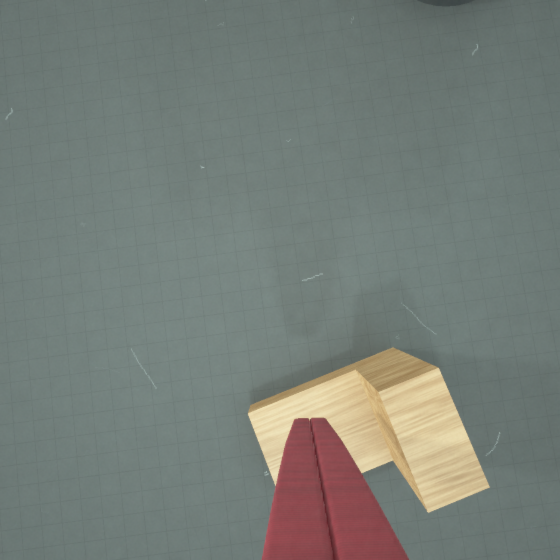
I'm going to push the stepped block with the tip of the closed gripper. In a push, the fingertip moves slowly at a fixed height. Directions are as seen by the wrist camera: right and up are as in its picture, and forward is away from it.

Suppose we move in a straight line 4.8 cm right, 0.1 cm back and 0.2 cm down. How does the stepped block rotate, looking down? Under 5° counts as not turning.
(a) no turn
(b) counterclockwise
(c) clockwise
c

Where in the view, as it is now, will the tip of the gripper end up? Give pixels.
(414, 429)

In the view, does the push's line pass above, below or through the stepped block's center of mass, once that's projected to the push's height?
Above it

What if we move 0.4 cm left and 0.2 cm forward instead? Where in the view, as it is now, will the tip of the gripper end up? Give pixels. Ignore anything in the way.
(300, 421)

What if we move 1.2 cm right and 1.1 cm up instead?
(337, 399)

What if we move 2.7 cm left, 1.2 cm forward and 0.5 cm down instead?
(254, 422)
